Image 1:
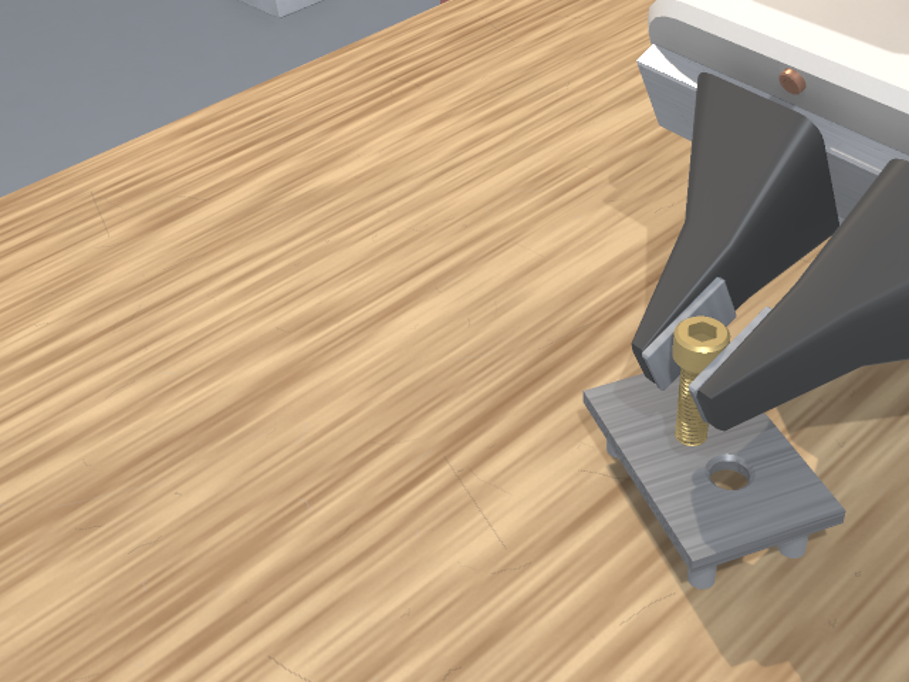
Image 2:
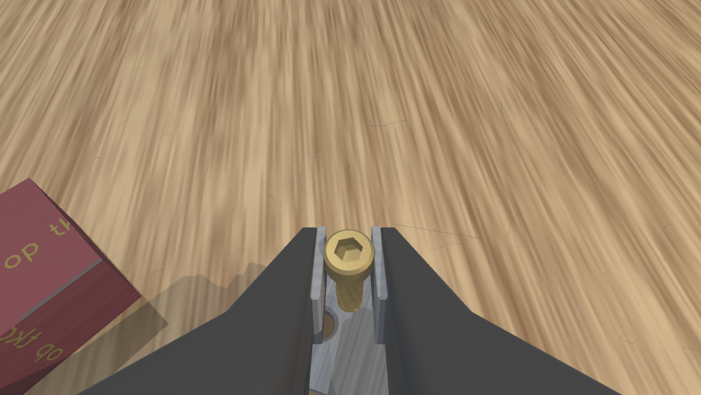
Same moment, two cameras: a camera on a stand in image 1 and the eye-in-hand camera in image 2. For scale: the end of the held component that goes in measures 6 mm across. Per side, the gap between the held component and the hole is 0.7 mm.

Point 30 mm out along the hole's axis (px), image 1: [744, 347]
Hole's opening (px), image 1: [729, 471]
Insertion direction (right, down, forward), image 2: [-0.01, 0.59, 0.81]
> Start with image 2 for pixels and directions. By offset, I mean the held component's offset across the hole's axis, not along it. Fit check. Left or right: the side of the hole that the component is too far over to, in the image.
Right
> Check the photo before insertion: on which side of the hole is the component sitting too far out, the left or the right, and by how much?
The right, 7 mm
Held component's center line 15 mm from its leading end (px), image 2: [349, 273]
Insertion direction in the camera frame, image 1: [0.08, 0.77, 0.64]
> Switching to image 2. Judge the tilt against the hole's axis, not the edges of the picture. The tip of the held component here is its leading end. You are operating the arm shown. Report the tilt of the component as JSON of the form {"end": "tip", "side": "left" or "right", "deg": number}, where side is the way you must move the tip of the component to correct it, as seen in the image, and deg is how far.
{"end": "tip", "side": "left", "deg": 2}
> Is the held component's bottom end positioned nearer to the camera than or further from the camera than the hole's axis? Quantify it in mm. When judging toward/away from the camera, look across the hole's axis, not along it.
3 mm further
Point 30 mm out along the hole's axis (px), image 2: [312, 270]
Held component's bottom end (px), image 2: [349, 300]
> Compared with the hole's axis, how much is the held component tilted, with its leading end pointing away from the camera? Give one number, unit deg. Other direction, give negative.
0
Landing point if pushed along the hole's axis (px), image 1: [688, 459]
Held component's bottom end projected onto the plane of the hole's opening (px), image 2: [349, 309]
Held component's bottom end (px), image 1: [690, 435]
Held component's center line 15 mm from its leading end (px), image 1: [697, 375]
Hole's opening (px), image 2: [319, 323]
